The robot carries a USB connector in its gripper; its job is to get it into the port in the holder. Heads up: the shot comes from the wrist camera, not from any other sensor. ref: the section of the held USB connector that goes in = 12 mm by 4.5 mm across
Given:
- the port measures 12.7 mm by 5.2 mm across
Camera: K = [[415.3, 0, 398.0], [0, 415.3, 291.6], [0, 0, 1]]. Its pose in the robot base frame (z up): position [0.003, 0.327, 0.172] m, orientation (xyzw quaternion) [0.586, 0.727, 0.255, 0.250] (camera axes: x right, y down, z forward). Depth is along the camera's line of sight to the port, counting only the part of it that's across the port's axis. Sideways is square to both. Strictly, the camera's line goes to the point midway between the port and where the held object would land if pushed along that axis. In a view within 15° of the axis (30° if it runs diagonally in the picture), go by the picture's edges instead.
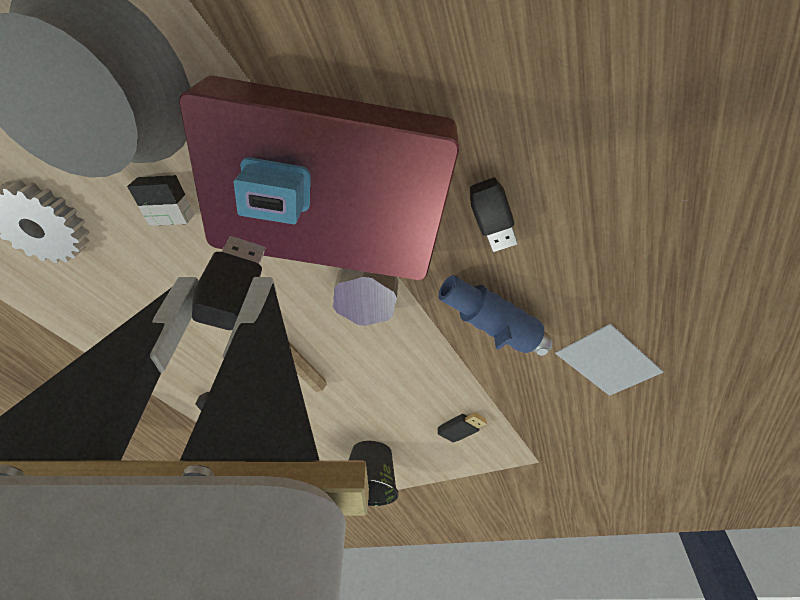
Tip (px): (246, 245)
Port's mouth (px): (265, 202)
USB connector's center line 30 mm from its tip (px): (219, 307)
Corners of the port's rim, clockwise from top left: (248, 193), (282, 199), (283, 211), (249, 206)
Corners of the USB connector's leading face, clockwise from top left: (230, 235), (265, 246), (263, 256), (228, 245)
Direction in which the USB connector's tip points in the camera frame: [0.00, -0.68, 0.74]

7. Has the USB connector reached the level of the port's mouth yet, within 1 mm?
No
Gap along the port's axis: 21.0 mm
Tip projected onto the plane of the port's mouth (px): (265, 213)
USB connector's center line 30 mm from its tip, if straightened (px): (212, 305)

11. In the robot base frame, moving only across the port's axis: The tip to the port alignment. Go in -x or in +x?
-x

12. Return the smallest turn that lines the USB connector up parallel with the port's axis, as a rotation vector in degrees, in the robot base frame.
[4, 0, 0]

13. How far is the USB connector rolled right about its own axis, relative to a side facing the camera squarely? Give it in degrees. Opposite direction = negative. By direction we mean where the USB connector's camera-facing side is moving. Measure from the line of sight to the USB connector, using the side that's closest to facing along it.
-8

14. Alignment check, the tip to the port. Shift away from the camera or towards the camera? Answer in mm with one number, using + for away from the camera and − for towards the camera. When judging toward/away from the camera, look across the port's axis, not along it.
-4.6

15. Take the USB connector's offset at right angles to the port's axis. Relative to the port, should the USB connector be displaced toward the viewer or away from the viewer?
Toward the viewer

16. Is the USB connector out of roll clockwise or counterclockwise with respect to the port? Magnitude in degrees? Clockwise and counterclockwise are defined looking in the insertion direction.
Clockwise, 15°

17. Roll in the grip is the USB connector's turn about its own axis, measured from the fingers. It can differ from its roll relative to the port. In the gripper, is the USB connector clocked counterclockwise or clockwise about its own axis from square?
Clockwise

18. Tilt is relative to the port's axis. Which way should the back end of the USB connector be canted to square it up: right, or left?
It should be canted left.

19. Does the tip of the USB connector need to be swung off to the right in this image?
Yes.
